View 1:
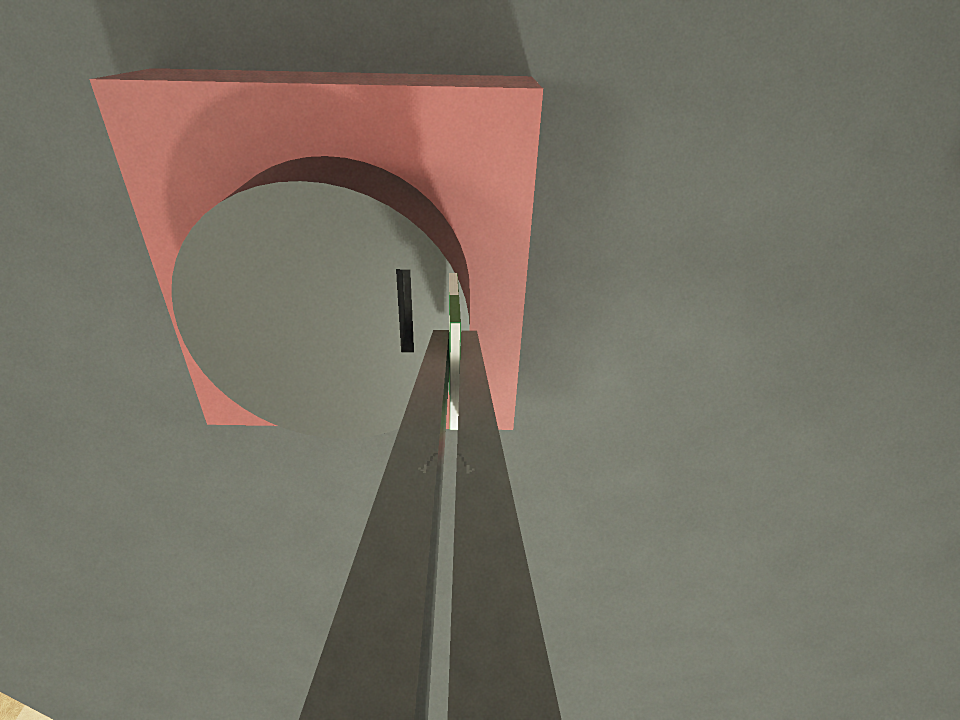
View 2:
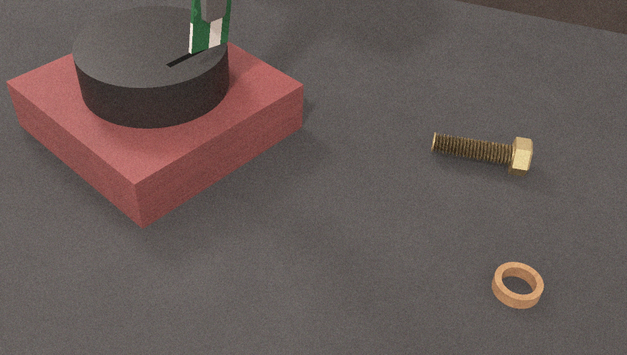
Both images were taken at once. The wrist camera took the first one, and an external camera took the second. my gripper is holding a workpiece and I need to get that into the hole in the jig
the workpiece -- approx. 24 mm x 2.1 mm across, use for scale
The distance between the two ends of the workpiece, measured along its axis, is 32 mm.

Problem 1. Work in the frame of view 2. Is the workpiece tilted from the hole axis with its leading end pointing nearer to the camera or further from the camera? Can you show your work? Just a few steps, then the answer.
If it were straight, the workpiece would be seen about 58° from end-on
It's seen about 61° from end-on
Its rear end leans 61 - 58 = 3° further from the camera, so its leading end points nearer to the camera
So: Nearer
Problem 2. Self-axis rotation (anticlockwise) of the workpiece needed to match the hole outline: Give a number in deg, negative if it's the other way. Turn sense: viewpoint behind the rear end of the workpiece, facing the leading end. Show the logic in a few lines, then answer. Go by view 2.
Across its leading end, its midline runs from [190, 53] to [226, 41]
Matched to the hole, that would run from [190, 53] to [226, 41]
So it's rolled about 0°
So: 0
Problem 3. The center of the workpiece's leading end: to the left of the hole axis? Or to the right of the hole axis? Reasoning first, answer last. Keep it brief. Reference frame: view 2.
Leading end at [208, 47], hole at [187, 56]
Gap along the axis ≈ 9.9 mm
Pushed straight in, it lands at [209, 63]
Its miss has a component of 21.7 px to the right
Scale that way ≈ 1.94 px/mm
Offset = 21.7 / 1.94 = 11.2 mm
So: Right
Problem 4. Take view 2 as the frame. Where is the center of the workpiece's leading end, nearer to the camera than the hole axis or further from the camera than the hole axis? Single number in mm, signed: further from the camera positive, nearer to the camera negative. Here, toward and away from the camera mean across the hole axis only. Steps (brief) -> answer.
View 2: leading end at [208, 47], hole at [187, 56]
View 1: leading end at [453, 319], hole at [405, 312]
Let g be the gap along the axis, d the offset away from view 2's camera, and s the offset to the right in view 2
s ≈ 11.2 mm
In view 2 it looks 3.9 mm out along the axis: 0.84 g + 0.54 d - 0.01 s = 3.9
In view 1 it looks 11.9 mm across the axis (right is positive): -0.91 d + 0.41 s = 11.9
Solving: g = 9.9 mm, d = -8.0 mm
So: -8.0
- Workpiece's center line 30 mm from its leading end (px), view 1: [454, 374]
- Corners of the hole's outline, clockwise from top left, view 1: [395, 269], [410, 269], [414, 352], [401, 352]
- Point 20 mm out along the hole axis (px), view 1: [396, 353]
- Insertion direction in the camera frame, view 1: [0.01, -0.55, 0.83]
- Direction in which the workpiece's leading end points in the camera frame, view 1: [-0.04, -0.43, 0.90]
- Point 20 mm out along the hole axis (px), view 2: [184, 22]
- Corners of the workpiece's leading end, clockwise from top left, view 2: [188, 52], [224, 40], [227, 42], [191, 54]
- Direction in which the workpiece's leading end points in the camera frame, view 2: [-0.16, 0.77, 0.62]
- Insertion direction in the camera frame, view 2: [-0.04, 0.73, 0.68]
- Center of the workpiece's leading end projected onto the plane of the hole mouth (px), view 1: [454, 300]
